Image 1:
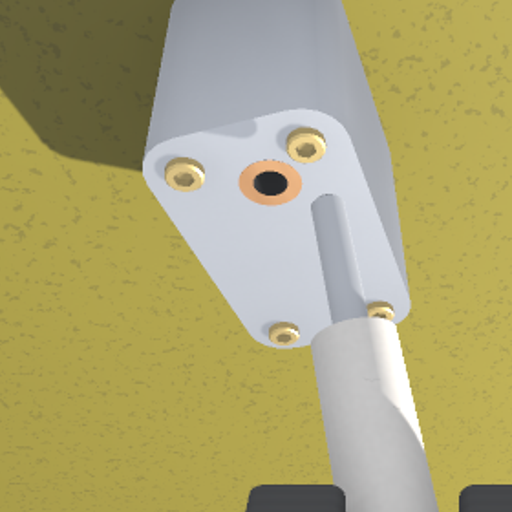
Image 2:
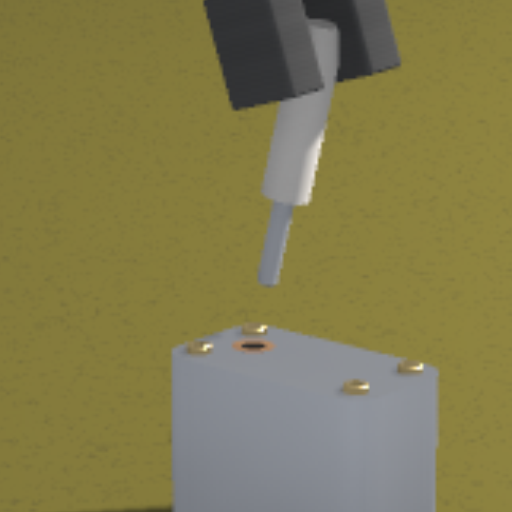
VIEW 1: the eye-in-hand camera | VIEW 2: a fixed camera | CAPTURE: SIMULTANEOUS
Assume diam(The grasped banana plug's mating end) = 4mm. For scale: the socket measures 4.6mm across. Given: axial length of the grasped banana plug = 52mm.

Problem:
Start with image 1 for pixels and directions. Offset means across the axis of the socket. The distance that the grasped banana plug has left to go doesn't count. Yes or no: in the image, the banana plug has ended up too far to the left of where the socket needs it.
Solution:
No
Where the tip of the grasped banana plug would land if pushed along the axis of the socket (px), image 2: (266, 332)
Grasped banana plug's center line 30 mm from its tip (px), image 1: (375, 447)
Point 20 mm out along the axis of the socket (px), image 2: (253, 243)
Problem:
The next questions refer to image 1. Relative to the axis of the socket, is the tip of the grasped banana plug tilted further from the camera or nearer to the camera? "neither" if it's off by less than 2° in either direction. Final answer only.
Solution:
Nearer
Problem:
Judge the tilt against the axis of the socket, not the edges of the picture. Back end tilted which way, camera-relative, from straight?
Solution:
Away from the camera.
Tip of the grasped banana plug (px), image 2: (266, 284)
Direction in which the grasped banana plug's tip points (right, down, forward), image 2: [-0.21, 0.88, 0.43]
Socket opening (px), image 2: (253, 345)
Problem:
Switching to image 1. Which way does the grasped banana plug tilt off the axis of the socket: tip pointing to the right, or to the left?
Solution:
Left
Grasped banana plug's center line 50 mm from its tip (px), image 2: (319, 33)
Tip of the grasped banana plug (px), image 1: (326, 200)
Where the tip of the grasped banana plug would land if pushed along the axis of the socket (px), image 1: (323, 147)
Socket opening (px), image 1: (270, 183)
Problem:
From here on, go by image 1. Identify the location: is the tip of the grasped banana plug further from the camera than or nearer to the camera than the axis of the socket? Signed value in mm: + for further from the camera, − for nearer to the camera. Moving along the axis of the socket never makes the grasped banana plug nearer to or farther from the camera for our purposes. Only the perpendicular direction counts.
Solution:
-6.4
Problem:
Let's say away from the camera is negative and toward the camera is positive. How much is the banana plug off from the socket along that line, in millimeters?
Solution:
+6.4 mm
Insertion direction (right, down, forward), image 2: [-0.01, 0.92, 0.38]
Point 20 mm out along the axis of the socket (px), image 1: (268, 305)
